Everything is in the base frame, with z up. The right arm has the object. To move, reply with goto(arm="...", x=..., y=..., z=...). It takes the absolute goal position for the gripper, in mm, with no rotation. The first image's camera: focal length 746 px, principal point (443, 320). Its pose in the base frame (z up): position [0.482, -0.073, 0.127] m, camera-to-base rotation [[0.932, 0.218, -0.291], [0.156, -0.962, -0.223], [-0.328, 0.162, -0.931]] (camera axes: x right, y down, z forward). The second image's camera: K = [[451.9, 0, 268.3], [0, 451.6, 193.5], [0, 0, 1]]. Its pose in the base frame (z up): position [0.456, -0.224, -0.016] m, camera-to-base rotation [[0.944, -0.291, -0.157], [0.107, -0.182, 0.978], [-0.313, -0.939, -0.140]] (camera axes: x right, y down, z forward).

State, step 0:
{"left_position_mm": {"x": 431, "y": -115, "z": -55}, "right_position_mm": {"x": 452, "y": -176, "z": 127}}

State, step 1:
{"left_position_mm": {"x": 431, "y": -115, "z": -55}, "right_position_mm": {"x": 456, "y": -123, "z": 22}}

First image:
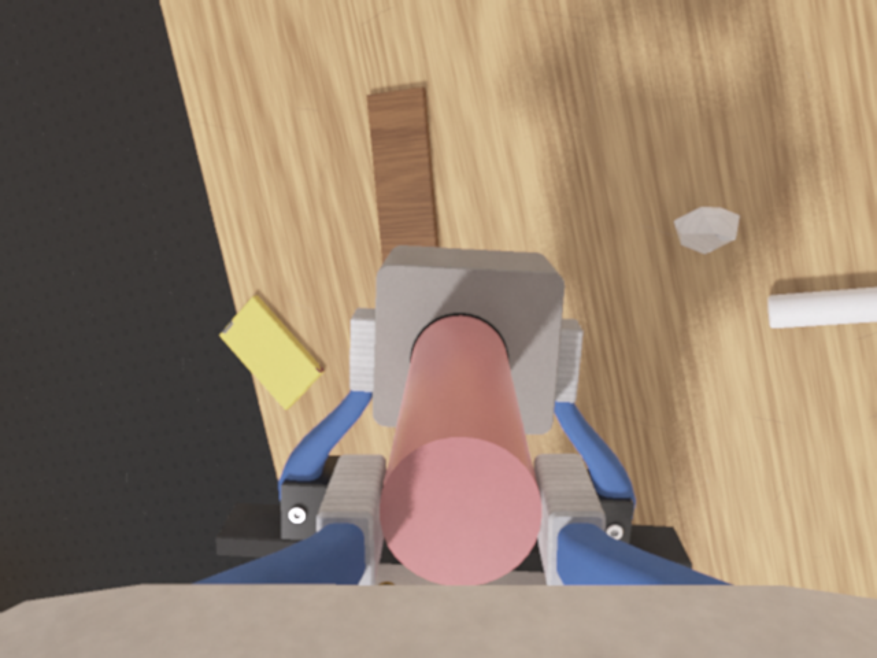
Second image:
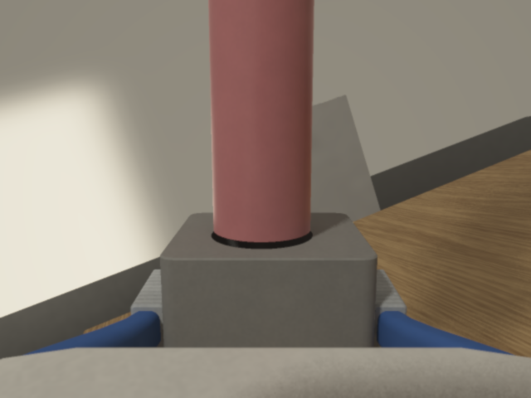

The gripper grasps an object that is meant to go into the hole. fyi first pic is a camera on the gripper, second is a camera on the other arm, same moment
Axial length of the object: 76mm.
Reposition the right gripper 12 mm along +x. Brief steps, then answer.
Now at {"x": 456, "y": -123, "z": 22}
Move by {"x": 12, "y": 0, "z": 0}
x: 456 + 12 = 468
y: -123 + 0 = -123
z: 22 + 0 = 22
Answer: goto(arm="right", x=468, y=-123, z=22)
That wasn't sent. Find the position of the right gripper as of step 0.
{"x": 452, "y": -176, "z": 127}
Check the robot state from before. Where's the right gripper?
{"x": 456, "y": -123, "z": 22}
